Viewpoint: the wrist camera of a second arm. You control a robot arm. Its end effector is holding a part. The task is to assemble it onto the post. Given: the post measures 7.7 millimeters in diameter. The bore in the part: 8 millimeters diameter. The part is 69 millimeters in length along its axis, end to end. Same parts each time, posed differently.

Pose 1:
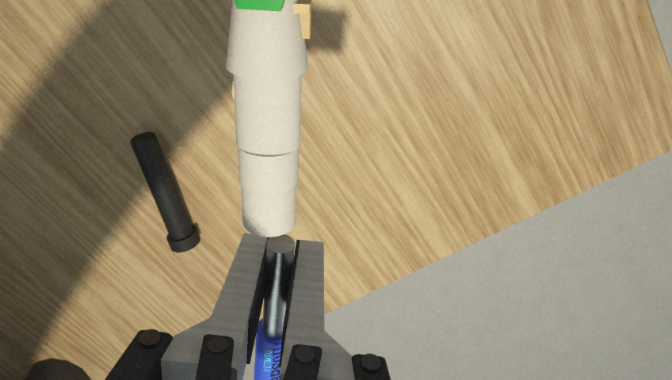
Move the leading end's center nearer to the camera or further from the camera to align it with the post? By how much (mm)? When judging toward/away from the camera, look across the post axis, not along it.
Further, 5 mm
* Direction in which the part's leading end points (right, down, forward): [-0.05, 0.87, 0.50]
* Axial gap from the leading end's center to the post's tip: 11 mm

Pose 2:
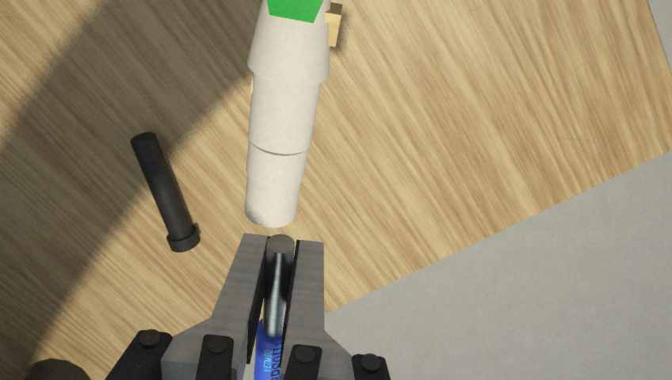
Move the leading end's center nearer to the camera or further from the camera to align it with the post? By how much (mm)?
Further, 1 mm
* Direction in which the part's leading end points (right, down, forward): [-0.17, 0.79, 0.58]
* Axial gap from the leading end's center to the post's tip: 12 mm

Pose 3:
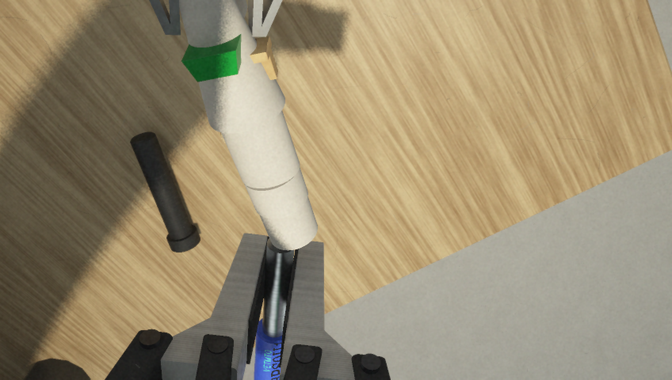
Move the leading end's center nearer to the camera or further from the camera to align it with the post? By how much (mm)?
Nearer, 1 mm
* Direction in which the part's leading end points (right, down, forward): [0.21, 0.73, 0.65]
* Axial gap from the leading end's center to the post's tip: 4 mm

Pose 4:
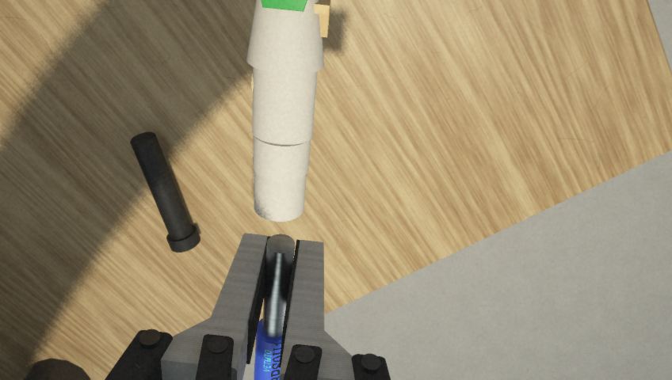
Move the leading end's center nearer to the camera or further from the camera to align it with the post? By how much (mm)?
Nearer, 3 mm
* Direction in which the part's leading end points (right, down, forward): [-0.09, 0.85, 0.51]
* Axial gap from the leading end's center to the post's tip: 10 mm

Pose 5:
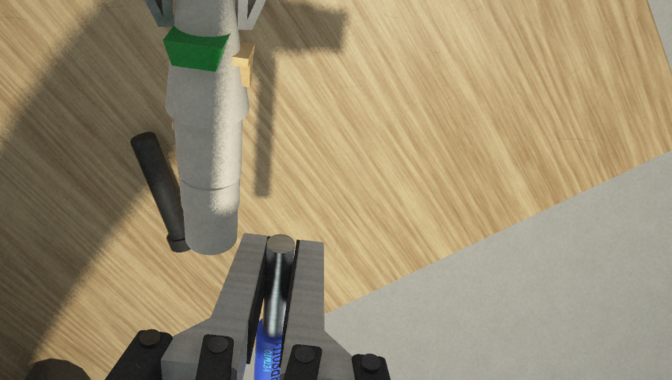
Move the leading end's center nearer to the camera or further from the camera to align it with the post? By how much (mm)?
Further, 1 mm
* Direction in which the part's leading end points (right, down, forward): [-0.13, 0.76, 0.63]
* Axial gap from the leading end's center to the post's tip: 3 mm

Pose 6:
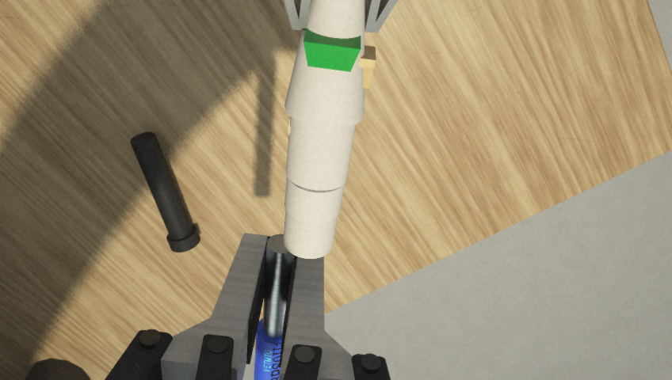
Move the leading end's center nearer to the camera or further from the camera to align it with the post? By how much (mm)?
Further, 3 mm
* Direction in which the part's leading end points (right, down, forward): [-0.12, 0.79, 0.60]
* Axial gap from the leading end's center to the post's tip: 4 mm
